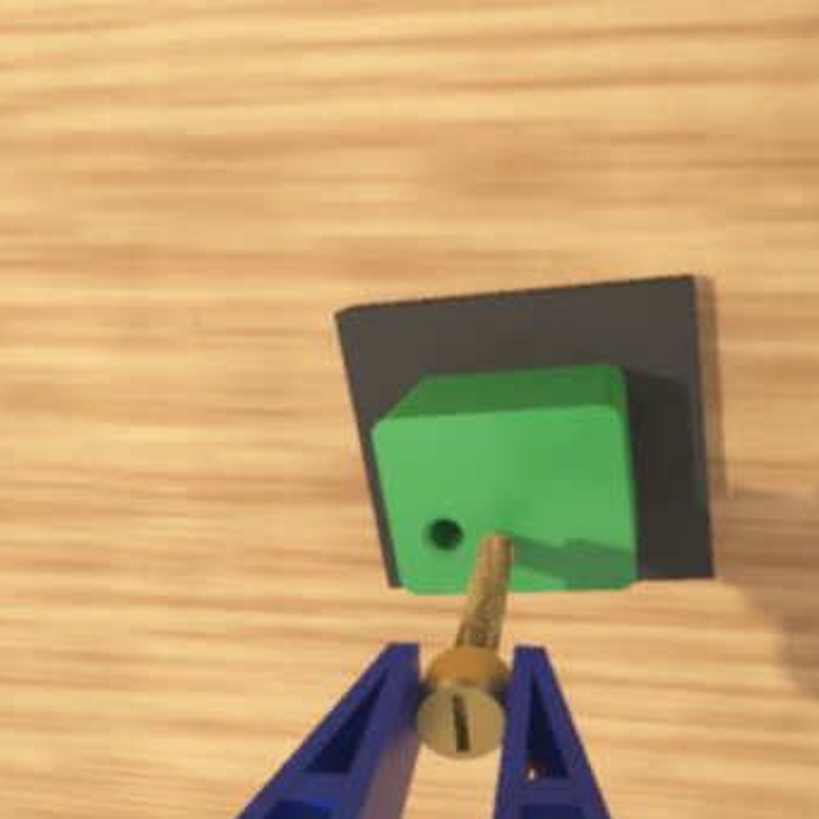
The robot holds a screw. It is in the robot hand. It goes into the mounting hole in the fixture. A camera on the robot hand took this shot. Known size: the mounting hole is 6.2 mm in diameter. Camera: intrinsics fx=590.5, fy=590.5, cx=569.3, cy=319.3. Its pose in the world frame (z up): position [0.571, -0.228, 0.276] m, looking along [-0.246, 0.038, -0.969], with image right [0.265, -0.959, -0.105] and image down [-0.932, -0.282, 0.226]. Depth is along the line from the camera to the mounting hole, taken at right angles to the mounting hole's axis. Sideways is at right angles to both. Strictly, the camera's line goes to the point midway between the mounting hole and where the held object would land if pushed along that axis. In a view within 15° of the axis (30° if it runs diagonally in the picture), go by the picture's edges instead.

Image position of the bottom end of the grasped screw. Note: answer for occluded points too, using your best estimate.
[497, 546]
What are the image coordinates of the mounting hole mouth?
[445, 537]
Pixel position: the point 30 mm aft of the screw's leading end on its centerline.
[468, 688]
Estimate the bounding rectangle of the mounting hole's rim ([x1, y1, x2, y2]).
[428, 522, 462, 553]
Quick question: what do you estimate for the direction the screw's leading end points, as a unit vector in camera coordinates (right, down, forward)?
[0.00, -0.20, 0.98]
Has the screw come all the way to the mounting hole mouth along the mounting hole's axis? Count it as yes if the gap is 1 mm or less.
Yes
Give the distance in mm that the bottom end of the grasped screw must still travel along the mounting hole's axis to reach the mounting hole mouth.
0.4 mm
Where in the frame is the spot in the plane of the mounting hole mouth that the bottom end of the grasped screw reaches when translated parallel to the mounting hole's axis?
[497, 545]
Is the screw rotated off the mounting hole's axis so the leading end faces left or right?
Left
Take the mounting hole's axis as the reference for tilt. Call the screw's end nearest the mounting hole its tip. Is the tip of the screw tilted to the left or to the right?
The tip is tilted to the left.
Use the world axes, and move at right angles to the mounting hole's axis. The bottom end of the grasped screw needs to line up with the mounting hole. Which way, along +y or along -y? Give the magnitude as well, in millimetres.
+y, 9.2 mm
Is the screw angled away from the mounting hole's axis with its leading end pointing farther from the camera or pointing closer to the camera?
Farther
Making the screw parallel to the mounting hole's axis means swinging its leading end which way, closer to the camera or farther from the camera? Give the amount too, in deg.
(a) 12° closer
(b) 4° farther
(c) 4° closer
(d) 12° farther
c
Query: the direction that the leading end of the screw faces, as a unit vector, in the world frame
[-0.05, 0.09, -0.99]
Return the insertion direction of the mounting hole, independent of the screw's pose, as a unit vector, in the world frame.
[0.00, 0.00, -1.00]
